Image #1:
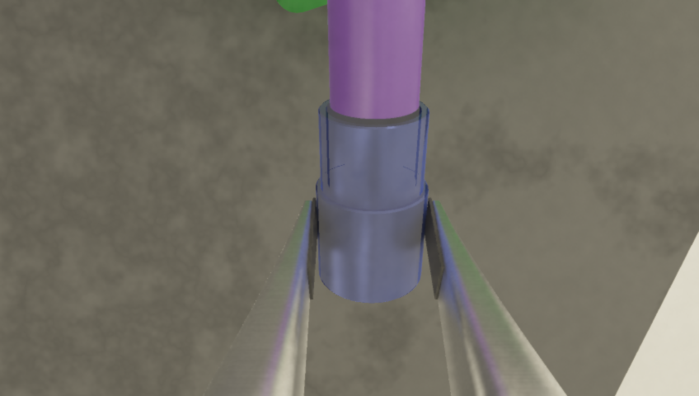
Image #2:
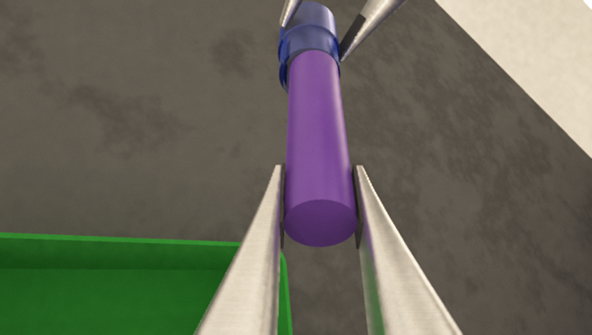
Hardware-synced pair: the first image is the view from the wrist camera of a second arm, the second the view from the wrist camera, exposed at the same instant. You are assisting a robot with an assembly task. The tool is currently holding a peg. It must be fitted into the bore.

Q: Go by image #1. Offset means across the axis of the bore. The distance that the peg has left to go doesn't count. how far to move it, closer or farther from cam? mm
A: farther, 3.7 mm

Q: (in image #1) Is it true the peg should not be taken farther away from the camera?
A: No
